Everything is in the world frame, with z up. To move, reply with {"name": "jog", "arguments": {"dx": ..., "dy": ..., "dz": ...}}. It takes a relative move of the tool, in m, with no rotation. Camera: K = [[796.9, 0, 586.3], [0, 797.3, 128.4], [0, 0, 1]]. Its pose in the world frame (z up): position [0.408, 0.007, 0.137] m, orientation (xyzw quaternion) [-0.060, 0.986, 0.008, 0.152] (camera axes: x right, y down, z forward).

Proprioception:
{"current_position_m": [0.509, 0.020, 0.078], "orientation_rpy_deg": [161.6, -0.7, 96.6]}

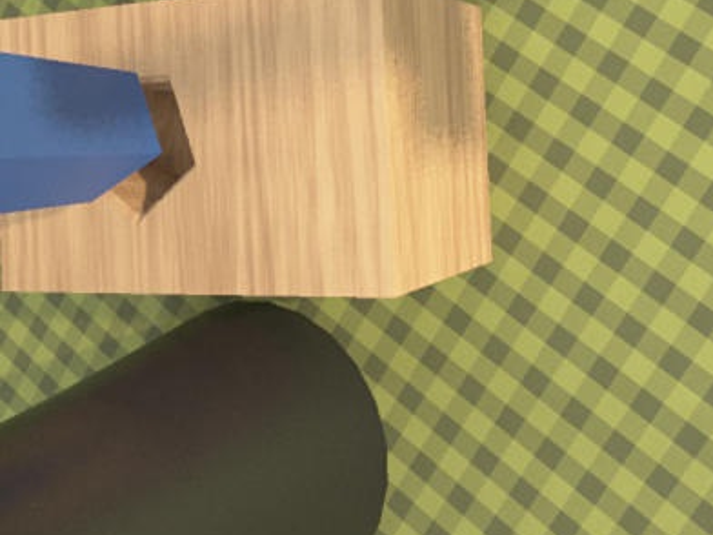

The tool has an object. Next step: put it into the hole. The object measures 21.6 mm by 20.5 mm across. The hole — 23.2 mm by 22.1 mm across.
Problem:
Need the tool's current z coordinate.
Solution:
0.078 m
